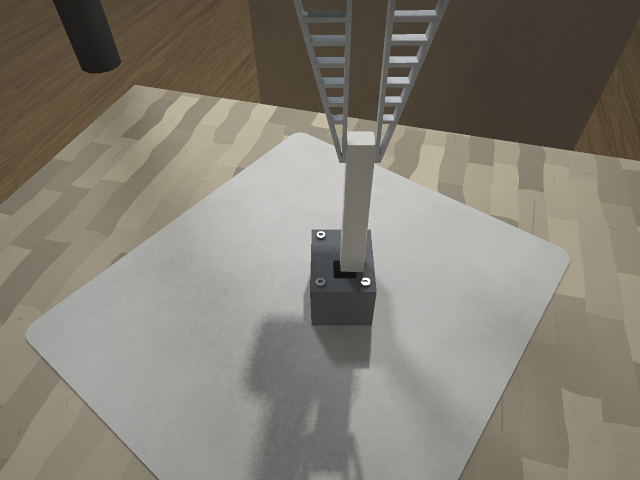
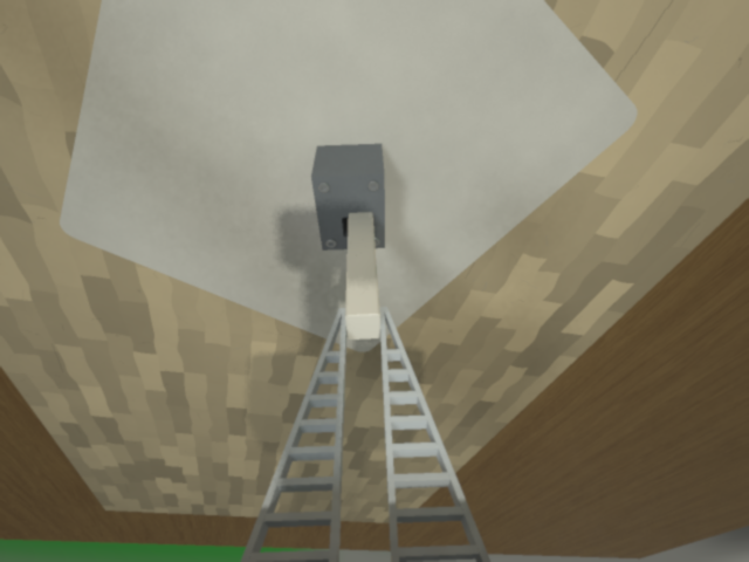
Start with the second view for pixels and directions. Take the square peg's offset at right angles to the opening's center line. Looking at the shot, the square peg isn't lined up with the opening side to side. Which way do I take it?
Left

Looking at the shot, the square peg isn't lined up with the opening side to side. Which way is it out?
Right

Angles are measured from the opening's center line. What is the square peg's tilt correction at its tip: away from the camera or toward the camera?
The tip needs 6° toward the camera.

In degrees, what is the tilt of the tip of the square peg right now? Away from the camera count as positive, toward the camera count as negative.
+6°

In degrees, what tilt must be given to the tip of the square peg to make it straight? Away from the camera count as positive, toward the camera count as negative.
-6°

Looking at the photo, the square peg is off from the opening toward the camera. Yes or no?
Yes
